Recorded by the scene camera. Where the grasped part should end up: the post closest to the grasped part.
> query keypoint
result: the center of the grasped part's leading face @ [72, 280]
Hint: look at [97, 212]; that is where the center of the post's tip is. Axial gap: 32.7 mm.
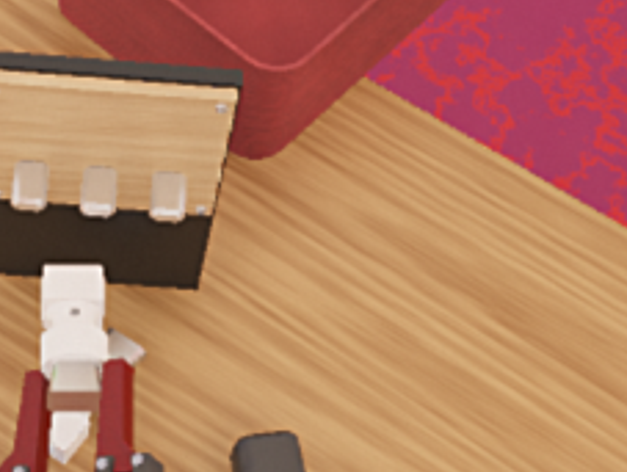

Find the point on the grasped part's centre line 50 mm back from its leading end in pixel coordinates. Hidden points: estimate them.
[75, 367]

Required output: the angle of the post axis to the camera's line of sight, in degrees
59.1 deg

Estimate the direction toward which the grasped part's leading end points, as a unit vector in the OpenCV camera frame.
[-0.03, -0.76, 0.65]

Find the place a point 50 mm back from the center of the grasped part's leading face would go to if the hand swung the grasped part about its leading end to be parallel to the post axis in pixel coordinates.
[62, 387]

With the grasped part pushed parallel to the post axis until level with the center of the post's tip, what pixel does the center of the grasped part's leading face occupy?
[78, 215]

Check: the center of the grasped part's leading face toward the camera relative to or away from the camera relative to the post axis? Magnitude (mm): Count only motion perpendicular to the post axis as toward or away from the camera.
Hard to tell from this view: probably between 2 mm toward and 8 mm away. I'd look again from closer, or from another side.

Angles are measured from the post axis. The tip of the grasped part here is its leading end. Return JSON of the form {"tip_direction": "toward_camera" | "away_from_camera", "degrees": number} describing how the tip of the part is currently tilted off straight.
{"tip_direction": "away_from_camera", "degrees": 17.6}

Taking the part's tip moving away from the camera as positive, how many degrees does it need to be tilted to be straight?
-17.6°

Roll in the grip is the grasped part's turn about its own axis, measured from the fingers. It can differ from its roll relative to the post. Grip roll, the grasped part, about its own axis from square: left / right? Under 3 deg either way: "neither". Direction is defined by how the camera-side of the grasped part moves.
right

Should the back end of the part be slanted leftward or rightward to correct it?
It should be slanted leftward.

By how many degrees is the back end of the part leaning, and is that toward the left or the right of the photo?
5.2°, toward the right.
